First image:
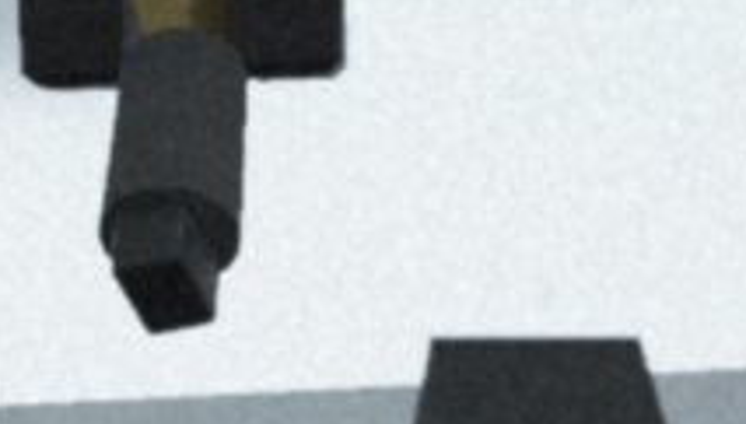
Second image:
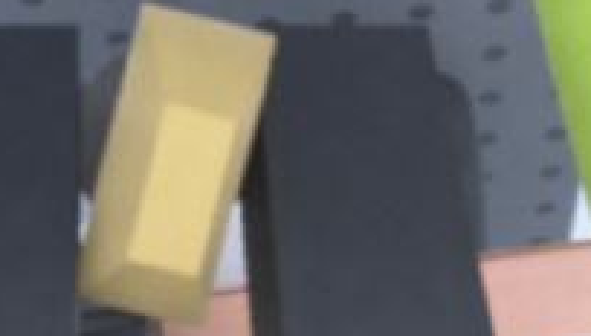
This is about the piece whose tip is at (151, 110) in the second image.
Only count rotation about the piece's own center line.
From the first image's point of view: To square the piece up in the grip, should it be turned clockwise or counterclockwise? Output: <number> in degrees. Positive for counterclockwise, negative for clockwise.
-14
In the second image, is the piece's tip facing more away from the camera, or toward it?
Away
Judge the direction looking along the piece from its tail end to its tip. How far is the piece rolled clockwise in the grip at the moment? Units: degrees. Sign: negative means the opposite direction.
+14
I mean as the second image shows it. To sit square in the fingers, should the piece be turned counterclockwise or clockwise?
Counterclockwise
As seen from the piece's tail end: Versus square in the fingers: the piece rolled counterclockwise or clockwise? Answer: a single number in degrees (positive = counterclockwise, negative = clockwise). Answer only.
-14
